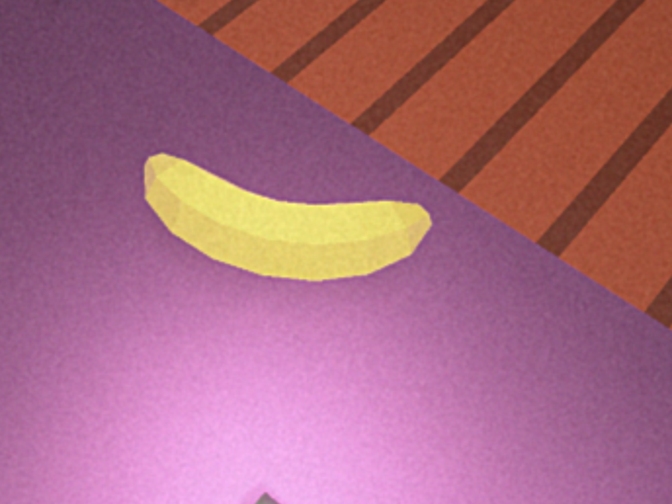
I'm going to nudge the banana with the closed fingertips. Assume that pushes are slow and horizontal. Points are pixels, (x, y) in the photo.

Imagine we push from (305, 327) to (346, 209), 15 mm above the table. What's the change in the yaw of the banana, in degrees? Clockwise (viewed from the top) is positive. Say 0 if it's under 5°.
-40
